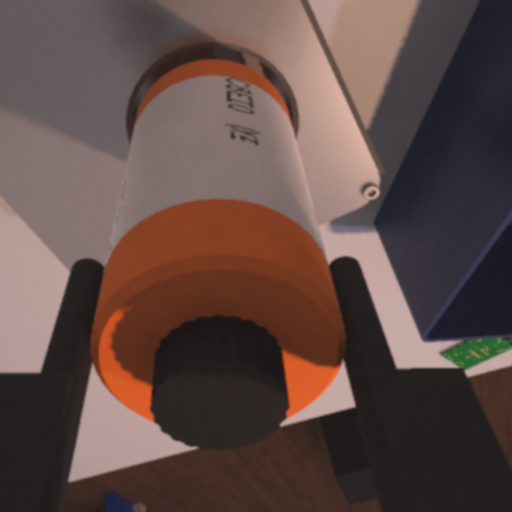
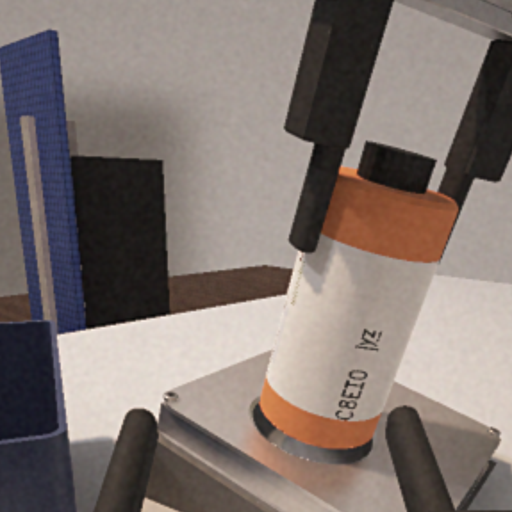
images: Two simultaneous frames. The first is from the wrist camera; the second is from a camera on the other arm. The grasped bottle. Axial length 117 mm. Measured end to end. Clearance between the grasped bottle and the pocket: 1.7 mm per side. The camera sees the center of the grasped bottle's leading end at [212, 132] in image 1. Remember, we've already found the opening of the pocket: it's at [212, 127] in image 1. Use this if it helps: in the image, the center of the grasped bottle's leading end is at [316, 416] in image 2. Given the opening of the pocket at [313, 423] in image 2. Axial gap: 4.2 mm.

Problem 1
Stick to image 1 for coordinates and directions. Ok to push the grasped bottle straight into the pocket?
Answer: Yes. It's lined up and straight, so slide it straight in.
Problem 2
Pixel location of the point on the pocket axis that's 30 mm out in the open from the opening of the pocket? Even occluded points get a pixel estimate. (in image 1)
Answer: [213, 170]
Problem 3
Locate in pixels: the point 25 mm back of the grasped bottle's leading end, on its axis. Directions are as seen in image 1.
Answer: [213, 168]
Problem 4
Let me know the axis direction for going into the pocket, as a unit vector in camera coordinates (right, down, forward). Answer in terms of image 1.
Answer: [-0.02, -0.59, 0.81]
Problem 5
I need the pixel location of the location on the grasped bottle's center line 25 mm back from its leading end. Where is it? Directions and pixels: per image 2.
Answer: [331, 369]
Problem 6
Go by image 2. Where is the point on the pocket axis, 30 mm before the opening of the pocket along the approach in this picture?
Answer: [331, 367]
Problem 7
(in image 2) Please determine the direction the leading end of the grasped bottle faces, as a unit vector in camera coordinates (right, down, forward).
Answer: [-0.23, 0.86, 0.45]
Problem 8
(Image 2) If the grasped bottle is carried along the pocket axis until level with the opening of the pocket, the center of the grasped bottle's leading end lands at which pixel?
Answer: [313, 424]
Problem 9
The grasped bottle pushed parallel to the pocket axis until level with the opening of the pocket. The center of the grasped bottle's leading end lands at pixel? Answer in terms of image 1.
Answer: [212, 126]
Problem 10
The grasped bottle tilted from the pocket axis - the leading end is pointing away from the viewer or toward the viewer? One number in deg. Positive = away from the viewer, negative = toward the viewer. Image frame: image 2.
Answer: 0
